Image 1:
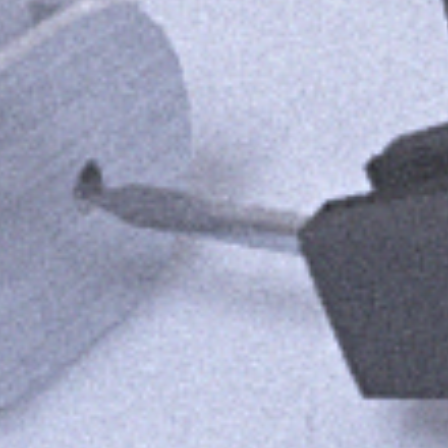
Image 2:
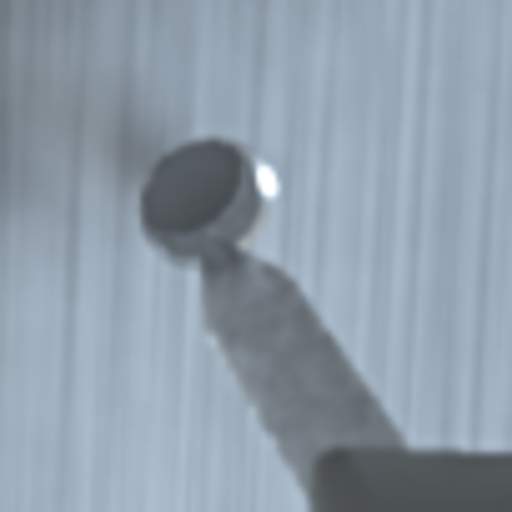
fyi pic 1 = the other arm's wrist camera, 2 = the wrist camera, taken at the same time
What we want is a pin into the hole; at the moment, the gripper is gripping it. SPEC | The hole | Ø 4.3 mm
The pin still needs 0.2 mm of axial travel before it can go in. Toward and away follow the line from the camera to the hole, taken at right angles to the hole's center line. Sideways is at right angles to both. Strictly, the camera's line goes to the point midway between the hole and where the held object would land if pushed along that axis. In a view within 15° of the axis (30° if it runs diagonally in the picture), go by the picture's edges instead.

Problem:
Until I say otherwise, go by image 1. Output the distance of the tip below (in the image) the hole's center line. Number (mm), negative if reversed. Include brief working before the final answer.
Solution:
Tip at (83,195), hole at (90,188)
Gap along the axis ≈ 0.2 mm
Pushed straight in, it lands at (81,194)
Its miss has a component of 7.4 px down in the image
Scale that way ≈ 12.54 px/mm
Offset = 7.4 / 12.54 = 0.6 mm
=> 0.6

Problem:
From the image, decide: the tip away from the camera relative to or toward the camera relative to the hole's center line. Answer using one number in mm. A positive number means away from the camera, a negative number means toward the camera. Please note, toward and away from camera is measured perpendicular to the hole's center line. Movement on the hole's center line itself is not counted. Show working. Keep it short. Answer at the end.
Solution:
Image 1: tip at (83,195), hole at (90,188)
Image 2: tip at (205,239), hole at (206,203)
Let g be the gap along the axis, d the offset away from image 1's camera, and s the offset downward in image 1
s ≈ 0.6 mm
In image 1 it looks -0.5 mm out along the axis: 0.84 g + 0.54 d = -0.5
In image 2 it looks -0.8 mm across the axis (right is positive): 0.93 d + 0.36 s = -0.8
Solving: g = 0.1 mm, d = -1.1 mm
=> -1.1

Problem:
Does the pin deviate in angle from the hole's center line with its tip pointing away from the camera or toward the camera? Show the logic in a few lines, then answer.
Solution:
If it were straight, the pin would be seen about 57° from end-on
It's seen about 54° from end-on
Its rear end leans 57 - 54 = 3° toward the camera, so its tip points away from the camera
=> away

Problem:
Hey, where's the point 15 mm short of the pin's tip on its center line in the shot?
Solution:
(237,222)

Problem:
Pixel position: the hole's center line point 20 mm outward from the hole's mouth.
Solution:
(305,225)

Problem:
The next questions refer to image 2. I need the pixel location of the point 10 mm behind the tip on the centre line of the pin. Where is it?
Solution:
(302,387)

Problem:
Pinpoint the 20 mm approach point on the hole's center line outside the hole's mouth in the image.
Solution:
(441,490)

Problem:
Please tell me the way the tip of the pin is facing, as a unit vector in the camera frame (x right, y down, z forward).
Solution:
[-0.24, -0.24, 0.94]

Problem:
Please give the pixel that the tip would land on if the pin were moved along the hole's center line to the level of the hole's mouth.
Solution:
(204,237)

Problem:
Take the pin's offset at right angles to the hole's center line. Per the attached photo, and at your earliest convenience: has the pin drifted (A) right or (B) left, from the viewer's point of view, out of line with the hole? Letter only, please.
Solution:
B

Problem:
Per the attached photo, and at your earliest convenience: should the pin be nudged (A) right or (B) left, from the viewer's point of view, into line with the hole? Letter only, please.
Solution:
A
